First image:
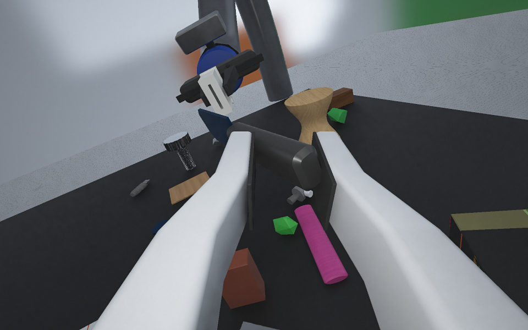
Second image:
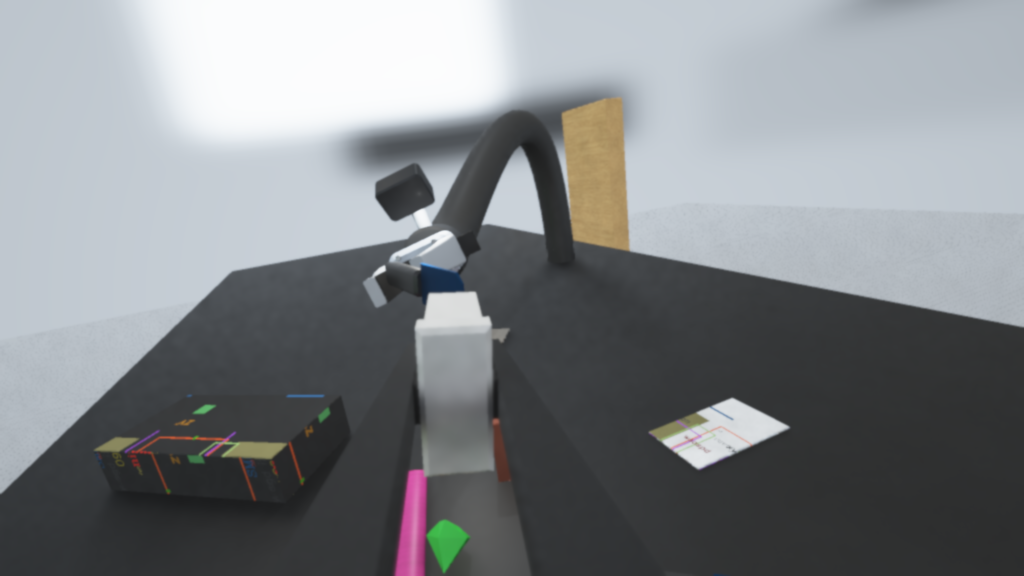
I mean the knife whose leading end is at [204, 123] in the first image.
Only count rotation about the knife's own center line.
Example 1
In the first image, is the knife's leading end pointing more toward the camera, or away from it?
away
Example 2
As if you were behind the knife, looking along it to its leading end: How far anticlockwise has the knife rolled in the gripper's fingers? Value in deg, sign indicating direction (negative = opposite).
28
